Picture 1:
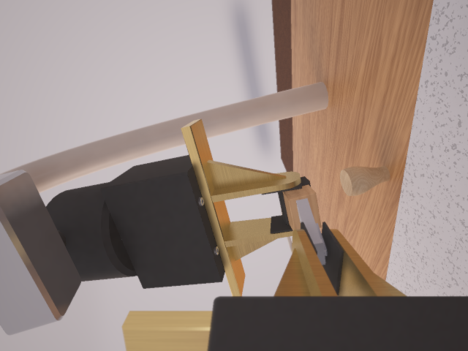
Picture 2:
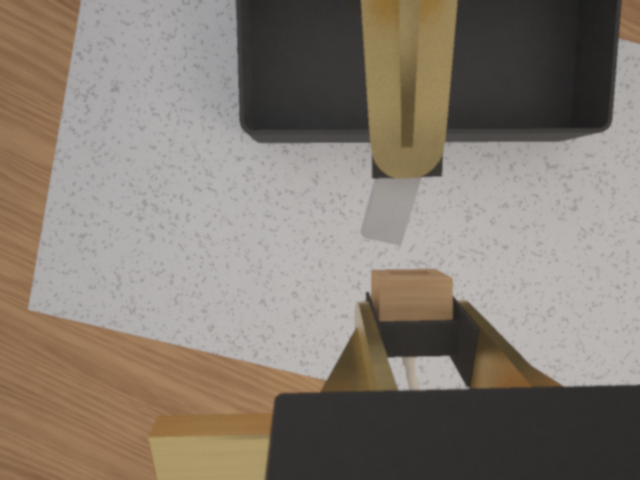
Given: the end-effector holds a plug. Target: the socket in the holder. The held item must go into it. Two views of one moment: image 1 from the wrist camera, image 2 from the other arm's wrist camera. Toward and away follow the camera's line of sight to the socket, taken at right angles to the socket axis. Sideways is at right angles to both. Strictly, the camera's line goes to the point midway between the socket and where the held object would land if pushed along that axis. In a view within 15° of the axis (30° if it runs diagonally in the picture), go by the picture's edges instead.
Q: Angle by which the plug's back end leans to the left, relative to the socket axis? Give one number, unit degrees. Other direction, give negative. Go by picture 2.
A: -15

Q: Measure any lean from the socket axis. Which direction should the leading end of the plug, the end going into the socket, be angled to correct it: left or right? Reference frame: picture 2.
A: right
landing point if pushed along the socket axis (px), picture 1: [296, 199]
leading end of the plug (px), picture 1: [303, 208]
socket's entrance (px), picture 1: [305, 214]
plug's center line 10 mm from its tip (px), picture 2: [389, 207]

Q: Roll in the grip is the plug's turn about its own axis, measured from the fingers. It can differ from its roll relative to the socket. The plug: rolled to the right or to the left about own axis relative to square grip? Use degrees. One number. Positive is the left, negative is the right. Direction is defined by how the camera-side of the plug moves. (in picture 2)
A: -14

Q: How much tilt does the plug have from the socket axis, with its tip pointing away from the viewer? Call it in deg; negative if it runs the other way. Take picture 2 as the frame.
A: 6

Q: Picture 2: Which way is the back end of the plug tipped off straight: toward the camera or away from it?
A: The back end is tipped toward the camera.
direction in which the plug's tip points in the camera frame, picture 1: [0.02, -0.55, 0.83]
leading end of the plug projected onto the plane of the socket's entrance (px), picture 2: [379, 275]
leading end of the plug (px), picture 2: [380, 239]
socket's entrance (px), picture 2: [409, 273]

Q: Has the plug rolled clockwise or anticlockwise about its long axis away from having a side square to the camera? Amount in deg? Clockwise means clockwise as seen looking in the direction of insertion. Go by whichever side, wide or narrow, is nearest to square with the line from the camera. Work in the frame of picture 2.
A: anticlockwise, 15 degrees
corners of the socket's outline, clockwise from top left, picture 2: [387, 271], [426, 270], [432, 274], [391, 275]
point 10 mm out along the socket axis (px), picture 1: [311, 222]
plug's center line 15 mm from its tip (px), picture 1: [309, 229]
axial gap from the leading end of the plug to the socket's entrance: 11.1 mm

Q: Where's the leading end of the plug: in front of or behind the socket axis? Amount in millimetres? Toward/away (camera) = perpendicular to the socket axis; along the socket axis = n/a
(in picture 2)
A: in front, 5.4 mm

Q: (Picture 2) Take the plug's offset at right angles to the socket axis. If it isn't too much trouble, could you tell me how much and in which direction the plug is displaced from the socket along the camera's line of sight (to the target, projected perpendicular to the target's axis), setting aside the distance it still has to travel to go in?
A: 5.4 mm toward the camera
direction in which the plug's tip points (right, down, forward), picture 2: [-0.23, 0.94, 0.24]
